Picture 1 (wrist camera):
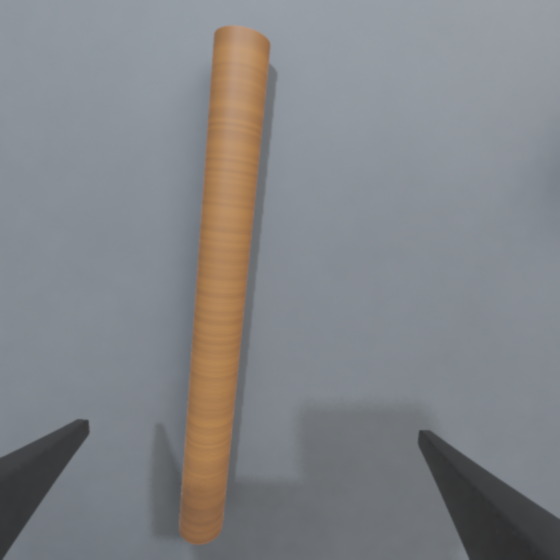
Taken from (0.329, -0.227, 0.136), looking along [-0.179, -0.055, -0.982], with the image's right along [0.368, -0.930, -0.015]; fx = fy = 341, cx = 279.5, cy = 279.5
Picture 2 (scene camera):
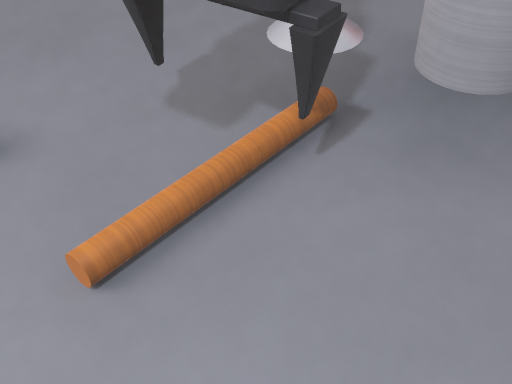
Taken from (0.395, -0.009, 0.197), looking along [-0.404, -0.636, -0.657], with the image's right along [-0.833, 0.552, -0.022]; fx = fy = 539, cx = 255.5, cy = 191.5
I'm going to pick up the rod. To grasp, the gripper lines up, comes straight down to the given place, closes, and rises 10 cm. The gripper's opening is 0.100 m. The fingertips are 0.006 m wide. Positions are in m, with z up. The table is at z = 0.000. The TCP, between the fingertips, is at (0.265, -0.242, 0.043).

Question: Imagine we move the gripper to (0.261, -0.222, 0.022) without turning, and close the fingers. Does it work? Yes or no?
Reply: No

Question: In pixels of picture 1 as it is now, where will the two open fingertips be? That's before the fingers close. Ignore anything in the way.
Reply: (67, 383) and (341, 391)

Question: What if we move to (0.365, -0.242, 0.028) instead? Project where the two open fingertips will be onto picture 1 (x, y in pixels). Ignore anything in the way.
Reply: (208, 113) and (547, 121)

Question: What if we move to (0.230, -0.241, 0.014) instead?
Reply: (106, 453) and (351, 461)

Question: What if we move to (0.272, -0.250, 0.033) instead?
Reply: (135, 399) and (437, 408)
